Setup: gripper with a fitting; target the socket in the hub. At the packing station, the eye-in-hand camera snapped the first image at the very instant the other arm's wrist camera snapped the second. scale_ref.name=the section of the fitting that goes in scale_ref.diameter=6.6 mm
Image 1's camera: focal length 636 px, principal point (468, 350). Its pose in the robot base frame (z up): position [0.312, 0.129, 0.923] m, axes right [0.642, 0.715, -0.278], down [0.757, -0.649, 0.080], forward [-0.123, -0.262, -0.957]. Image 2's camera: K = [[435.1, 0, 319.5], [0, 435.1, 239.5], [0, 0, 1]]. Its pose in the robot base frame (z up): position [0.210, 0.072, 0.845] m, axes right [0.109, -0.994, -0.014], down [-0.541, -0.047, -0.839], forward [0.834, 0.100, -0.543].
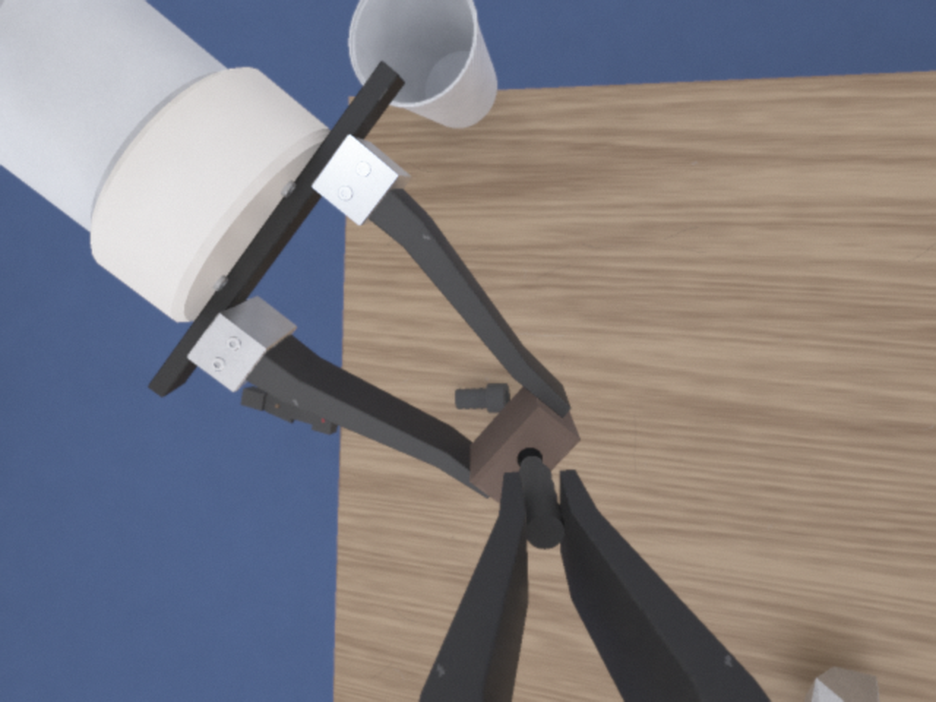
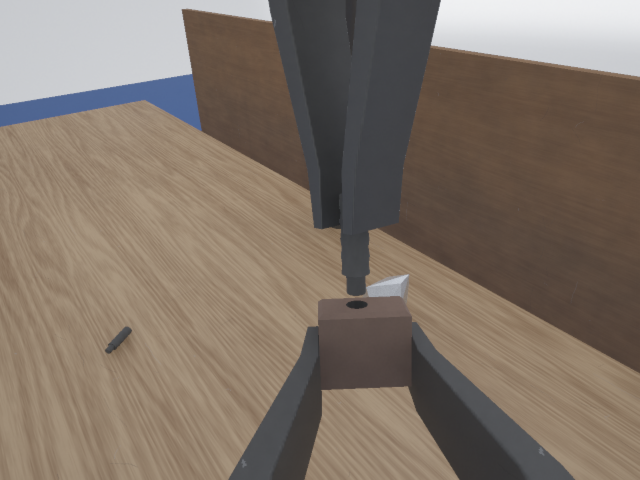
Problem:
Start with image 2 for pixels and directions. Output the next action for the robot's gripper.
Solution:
It's lined up and straight, so push it straight in.
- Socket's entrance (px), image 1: (529, 459)
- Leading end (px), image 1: (531, 466)
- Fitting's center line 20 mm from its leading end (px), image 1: (539, 501)
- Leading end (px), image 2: (356, 292)
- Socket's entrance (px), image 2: (356, 304)
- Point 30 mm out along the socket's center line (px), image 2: (354, 219)
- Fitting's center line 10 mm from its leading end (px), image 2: (355, 264)
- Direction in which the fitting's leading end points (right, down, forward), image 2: [0.05, 0.97, 0.24]
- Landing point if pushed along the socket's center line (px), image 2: (356, 304)
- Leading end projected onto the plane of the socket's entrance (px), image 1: (530, 459)
